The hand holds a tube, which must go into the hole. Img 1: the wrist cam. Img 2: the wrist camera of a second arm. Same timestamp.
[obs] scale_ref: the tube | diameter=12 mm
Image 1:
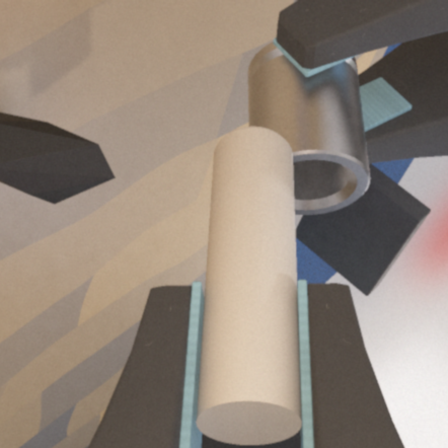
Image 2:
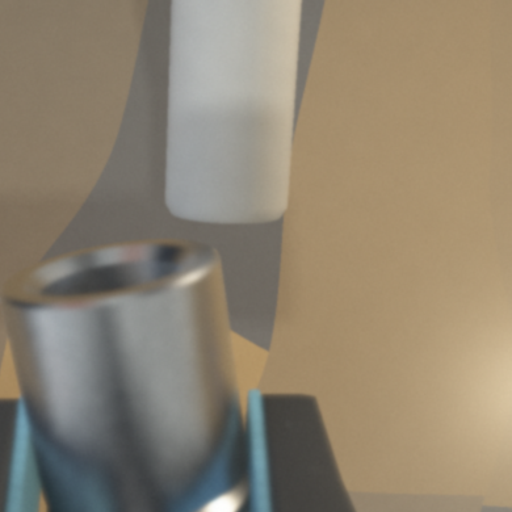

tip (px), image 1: [253, 152]
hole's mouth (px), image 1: [310, 186]
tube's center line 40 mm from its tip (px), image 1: [249, 393]
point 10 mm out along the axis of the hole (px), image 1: [313, 238]
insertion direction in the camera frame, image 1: [-0.02, -0.89, 0.46]
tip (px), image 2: [225, 213]
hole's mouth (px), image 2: [108, 268]
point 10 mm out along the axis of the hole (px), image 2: [88, 158]
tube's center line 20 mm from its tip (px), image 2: [236, 1]
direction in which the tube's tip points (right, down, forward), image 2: [-0.03, 0.96, 0.27]
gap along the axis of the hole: 1.2 mm
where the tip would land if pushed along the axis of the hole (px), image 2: [226, 225]
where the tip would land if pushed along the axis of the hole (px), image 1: [253, 146]
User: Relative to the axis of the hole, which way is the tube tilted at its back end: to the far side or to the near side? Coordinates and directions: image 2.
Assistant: far side
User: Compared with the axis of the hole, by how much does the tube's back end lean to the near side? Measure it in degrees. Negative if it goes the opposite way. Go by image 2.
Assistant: -2.0
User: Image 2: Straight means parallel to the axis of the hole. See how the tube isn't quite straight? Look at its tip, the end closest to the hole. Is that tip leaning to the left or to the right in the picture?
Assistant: Left
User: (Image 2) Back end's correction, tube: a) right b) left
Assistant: b
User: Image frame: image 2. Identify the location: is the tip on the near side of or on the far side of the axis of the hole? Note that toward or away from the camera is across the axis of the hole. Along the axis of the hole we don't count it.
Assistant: far side
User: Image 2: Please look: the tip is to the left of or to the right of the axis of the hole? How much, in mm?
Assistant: right, 11.7 mm
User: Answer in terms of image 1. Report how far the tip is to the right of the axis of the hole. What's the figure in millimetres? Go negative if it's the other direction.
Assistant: -8.8
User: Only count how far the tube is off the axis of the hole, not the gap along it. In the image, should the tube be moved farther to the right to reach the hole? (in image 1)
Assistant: Yes
